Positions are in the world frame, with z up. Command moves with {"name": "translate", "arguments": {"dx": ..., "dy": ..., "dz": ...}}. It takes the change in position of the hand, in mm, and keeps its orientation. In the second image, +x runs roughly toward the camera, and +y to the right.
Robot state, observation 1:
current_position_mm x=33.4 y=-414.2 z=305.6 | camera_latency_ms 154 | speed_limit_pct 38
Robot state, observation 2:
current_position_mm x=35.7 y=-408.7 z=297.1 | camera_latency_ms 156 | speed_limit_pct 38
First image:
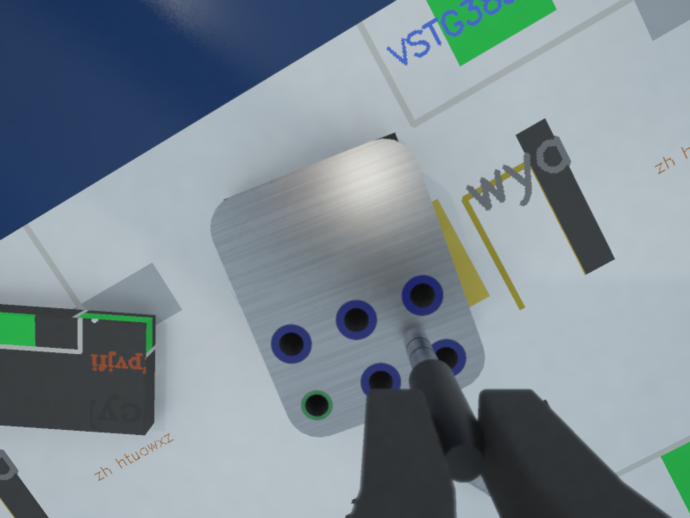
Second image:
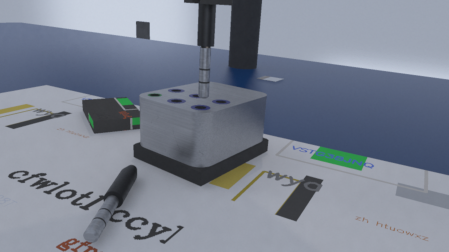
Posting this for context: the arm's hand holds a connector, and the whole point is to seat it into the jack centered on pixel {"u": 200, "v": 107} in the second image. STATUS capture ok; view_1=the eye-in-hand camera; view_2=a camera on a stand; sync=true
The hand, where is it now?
x=35.7 y=-408.7 z=297.1
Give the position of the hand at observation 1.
x=33.4 y=-414.2 z=305.6
